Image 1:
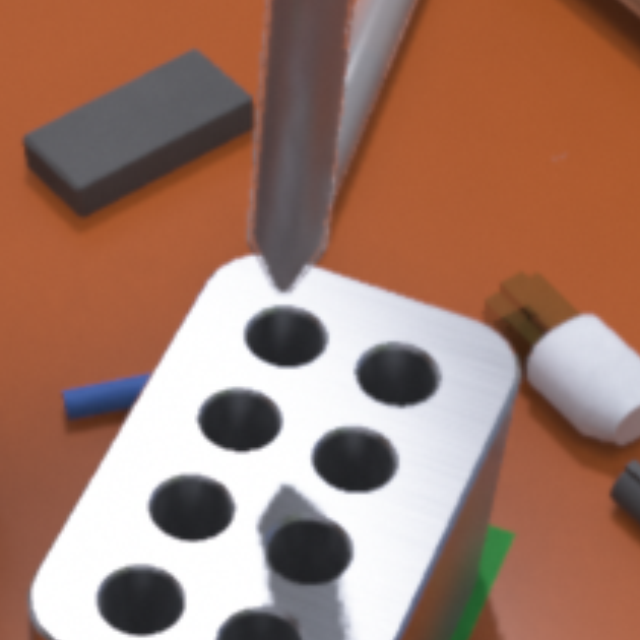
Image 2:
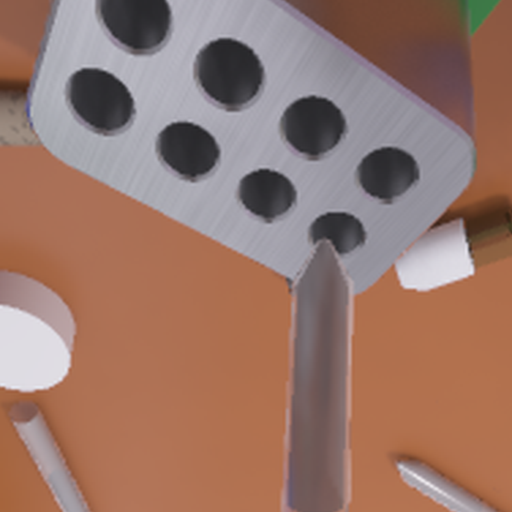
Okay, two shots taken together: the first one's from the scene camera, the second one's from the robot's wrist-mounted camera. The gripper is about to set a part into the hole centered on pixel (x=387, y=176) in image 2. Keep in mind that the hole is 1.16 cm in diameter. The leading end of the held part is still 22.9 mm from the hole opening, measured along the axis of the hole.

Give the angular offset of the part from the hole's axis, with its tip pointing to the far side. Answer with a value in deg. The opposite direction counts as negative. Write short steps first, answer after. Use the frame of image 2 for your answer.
Tip at (324, 244)
50 mm back along its center line: (316, 479)
If it were straight, that would be at (314, 478)
The difference has a component of 1.1 px to the far side
At about 3.18 px/mm, that's 1.1 / 3.18 = 0.3 mm
Its tail end leans asin(0.3 / 50) = 0° that way
Final answer: 0
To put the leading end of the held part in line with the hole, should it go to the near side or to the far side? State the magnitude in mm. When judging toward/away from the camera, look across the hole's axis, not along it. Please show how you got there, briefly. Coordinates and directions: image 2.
Image 2: tip at (324, 244), hole at (387, 176)
Image 1: tip at (282, 290), hole at (285, 336)
Let g be the gap along the axis, d the offset away from image 2's camera, and s the offset to the right in image 2
s ≈ -11.9 mm
In image 2 it looks 10.4 mm out along the axis: 0.63 g + 0.77 d + 0.04 s = 10.4
In image 1 it looks -1.1 mm across the axis (right is positive): 0.96 d - 0.3 s = -1.1
Solving: g = 23.2 mm, d = -4.9 mm
Final answer: 4.9 mm to the far side
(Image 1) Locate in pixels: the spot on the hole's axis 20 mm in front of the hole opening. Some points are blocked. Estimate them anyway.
(294, 240)
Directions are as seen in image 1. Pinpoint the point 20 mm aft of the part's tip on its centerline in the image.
(292, 182)
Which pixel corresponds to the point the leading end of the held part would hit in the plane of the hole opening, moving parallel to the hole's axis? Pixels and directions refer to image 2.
(328, 155)
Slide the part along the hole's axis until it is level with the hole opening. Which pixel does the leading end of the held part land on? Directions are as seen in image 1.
(272, 400)
